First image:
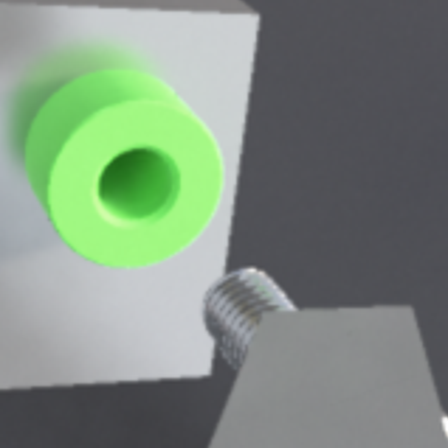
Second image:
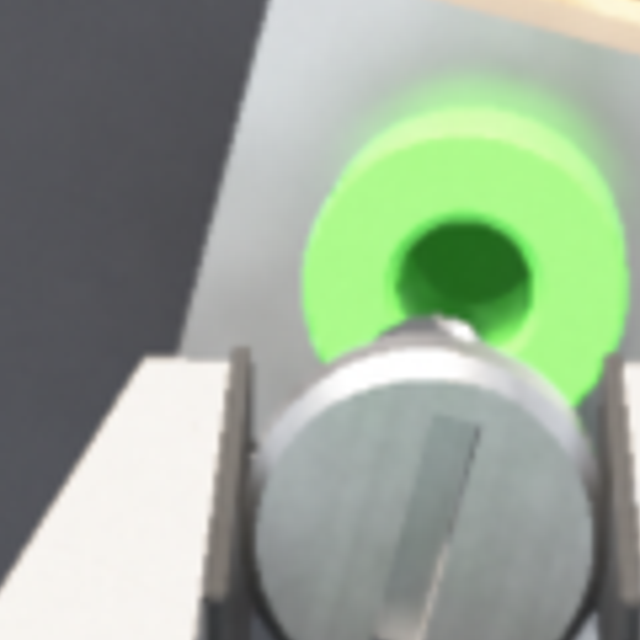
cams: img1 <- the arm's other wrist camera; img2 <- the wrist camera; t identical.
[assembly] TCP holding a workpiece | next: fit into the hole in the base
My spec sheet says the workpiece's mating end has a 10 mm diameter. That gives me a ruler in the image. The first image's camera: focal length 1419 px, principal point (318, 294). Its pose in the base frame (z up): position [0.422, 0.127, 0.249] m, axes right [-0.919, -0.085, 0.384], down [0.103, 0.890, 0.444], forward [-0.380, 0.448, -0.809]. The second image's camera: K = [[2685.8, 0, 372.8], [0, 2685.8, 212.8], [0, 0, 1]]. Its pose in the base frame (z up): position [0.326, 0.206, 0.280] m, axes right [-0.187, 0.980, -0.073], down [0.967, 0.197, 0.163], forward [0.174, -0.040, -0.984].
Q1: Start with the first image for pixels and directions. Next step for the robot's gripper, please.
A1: Swing the workpiece's back end 2 degrees left and 3 degrees toward the top of the picture, pivoting on its tip. Move the workpiece 1.1 mm left and 1.1 mm toward the bottom of the picture. Then push it straight in.

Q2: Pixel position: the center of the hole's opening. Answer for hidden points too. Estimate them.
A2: (137, 187)

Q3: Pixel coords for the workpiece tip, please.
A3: (238, 303)

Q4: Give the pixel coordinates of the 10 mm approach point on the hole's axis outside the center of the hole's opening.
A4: (157, 215)

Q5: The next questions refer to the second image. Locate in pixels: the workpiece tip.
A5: (425, 388)

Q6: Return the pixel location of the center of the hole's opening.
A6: (464, 291)

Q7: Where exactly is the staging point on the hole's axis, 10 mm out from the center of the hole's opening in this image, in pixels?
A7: (459, 316)

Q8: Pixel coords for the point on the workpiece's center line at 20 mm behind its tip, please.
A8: (425, 455)

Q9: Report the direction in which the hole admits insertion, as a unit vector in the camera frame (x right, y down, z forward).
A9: [0.07, -0.16, 0.98]

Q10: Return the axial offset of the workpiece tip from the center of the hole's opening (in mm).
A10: 39.2

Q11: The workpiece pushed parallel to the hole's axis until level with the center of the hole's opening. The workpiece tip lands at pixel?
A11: (452, 276)

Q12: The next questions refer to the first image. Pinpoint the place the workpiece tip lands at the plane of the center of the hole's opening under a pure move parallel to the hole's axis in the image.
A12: (143, 179)

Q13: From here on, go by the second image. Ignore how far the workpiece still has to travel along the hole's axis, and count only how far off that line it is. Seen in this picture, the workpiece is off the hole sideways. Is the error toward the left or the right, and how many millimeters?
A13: Toward the left, 1.0 mm
